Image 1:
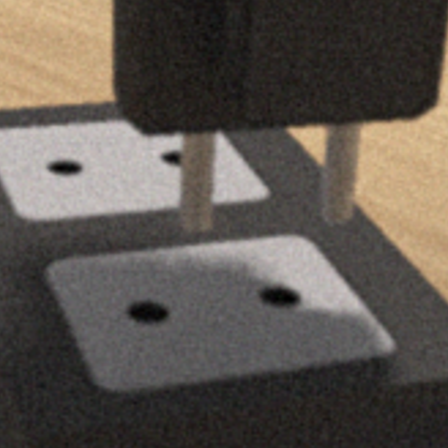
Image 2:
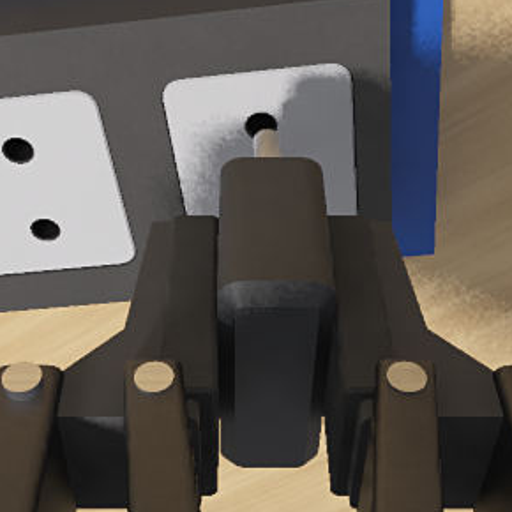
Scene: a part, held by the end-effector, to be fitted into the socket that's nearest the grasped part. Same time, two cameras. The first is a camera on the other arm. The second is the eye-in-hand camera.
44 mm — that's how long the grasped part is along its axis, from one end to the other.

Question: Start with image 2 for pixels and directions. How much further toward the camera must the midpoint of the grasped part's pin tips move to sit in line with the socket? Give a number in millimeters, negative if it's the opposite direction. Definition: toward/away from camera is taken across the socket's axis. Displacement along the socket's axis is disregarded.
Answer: -6.0
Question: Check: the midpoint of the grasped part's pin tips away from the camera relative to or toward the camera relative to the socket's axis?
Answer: toward
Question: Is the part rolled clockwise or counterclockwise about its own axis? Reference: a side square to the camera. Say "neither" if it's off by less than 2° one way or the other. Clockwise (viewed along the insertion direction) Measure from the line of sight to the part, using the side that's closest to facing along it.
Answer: clockwise
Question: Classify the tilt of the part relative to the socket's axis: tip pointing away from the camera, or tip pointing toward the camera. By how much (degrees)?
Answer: toward, 2°
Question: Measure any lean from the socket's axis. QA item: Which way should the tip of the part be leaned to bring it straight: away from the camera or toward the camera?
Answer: The tip should be leaned 2° away from the camera.
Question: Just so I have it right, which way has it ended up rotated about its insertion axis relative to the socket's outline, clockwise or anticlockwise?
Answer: Clockwise
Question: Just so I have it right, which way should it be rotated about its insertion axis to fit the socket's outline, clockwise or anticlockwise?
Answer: Anticlockwise
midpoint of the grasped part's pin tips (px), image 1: (266, 221)
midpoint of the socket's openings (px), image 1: (215, 304)
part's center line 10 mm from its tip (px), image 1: (270, 152)
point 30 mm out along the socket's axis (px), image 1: (235, 97)
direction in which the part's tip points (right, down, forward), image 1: [-0.03, 0.86, 0.51]
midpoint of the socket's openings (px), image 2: (266, 168)
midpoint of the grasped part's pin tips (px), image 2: (265, 183)
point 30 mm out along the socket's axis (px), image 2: (271, 282)
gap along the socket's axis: 12.1 mm
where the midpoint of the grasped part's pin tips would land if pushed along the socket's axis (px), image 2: (263, 142)
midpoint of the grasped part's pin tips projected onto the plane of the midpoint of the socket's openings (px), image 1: (257, 300)
